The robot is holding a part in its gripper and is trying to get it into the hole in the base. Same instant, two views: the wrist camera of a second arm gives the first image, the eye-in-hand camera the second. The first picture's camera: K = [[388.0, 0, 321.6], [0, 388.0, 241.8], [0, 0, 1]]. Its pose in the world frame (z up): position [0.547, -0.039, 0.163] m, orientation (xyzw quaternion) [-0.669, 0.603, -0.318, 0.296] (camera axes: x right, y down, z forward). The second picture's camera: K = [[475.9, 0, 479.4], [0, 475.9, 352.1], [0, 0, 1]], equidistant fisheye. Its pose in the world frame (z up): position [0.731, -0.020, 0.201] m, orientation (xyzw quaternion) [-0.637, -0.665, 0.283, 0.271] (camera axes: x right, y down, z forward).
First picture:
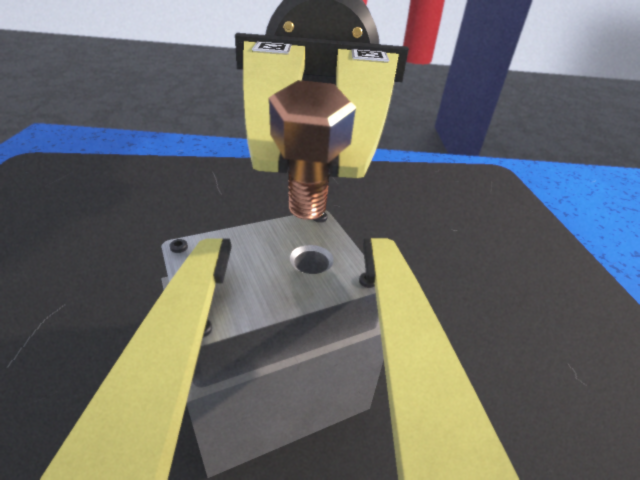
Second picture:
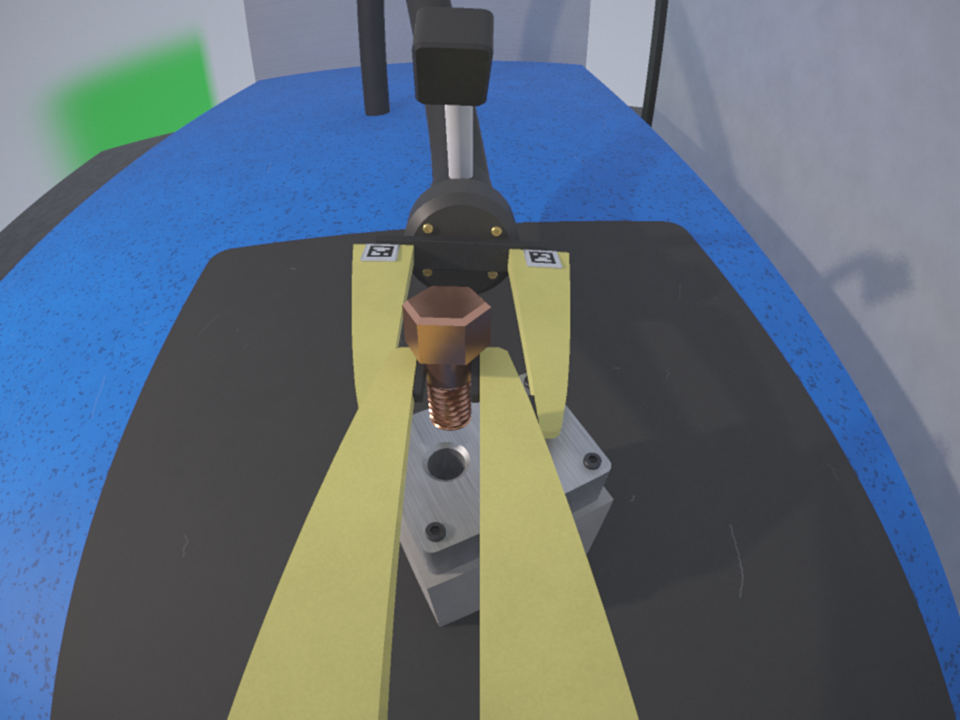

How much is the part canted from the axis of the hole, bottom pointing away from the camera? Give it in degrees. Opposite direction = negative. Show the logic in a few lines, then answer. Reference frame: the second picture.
Bottom at (450, 417)
30 mm back along its center line: (446, 325)
If it were straight, that would be at (445, 338)
The difference has a component of 14.8 px further from the camera
At about 2.74 px/mm, that's 14.8 / 2.74 = 5.4 mm
Its tail end leans asin(5.4 / 30) = 10° that way, so its bottom points nearer to the camera
=> -10

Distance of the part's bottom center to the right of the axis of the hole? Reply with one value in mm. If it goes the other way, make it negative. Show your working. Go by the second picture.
Bottom at (450, 417), hole at (446, 461)
Gap along the axis ≈ 21.7 mm
Pushed straight in, it lands at (454, 459)
Its miss has a component of 8.0 px to the right
Scale that way ≈ 3.16 px/mm
Offset = 8.0 / 3.16 = 2.5 mm
=> +2.5

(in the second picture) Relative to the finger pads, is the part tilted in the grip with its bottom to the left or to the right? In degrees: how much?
0 deg

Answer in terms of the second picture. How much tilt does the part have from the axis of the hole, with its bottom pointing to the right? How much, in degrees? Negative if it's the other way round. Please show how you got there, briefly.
Bottom at (450, 417)
30 mm back along its center line: (446, 325)
If it were straight, that would be at (445, 338)
The difference has a component of 2.8 px to the right
At about 4.16 px/mm, that's 2.8 / 4.16 = 0.7 mm
Its tail end leans asin(0.7 / 30) = 1° that way, so its bottom points to the left
=> -1
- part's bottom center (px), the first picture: (307, 207)
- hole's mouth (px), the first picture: (311, 258)
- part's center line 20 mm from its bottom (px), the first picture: (309, 154)
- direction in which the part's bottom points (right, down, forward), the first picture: [-0.06, 0.65, 0.75]
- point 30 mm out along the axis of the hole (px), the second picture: (440, 400)
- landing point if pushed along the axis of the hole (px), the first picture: (304, 259)

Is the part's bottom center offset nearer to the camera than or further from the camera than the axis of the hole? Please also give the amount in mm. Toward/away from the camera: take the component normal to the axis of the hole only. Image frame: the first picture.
0.5 mm nearer
